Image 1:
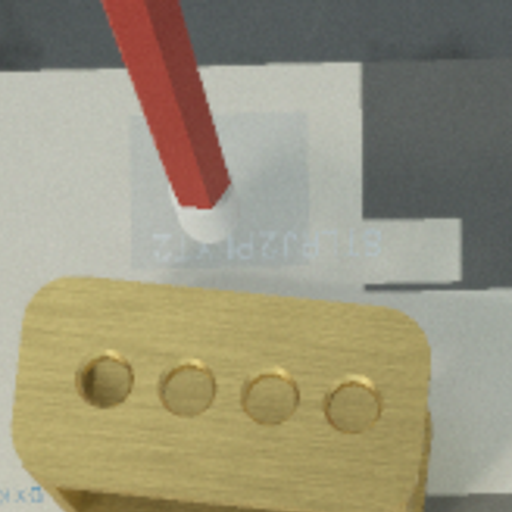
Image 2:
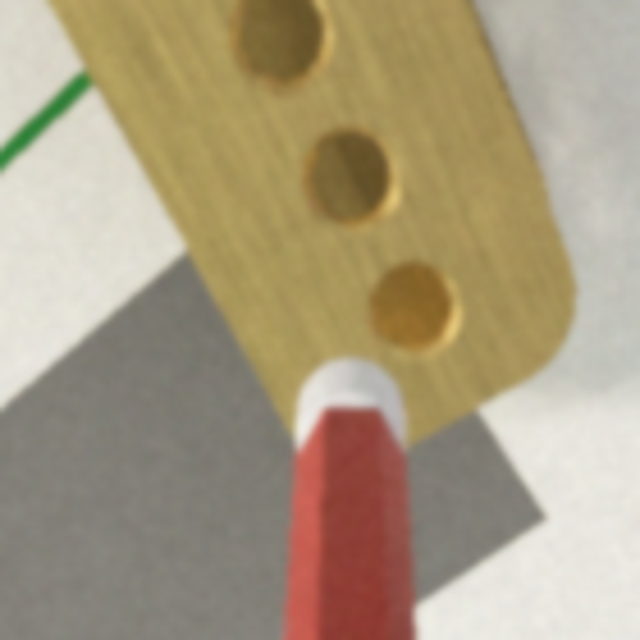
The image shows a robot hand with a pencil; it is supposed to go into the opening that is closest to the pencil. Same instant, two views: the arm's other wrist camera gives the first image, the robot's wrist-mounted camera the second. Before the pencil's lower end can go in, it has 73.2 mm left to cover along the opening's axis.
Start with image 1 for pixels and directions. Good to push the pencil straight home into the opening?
Yes. It's lined up and straight, so slide it straight in.

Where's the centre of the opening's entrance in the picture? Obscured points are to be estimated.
[269, 395]

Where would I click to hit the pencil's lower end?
[210, 215]

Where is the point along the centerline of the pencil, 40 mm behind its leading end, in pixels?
[155, 49]

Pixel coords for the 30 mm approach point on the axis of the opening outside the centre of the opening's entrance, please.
[249, 334]

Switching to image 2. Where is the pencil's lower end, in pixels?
[351, 409]

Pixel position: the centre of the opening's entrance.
[351, 181]

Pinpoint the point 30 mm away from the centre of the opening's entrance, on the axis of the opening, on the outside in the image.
[351, 258]

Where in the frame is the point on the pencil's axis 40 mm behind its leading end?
[351, 626]

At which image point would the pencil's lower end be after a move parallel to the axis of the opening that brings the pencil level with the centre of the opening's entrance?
[351, 182]

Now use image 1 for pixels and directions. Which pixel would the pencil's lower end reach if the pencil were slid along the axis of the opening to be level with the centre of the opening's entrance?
[269, 396]
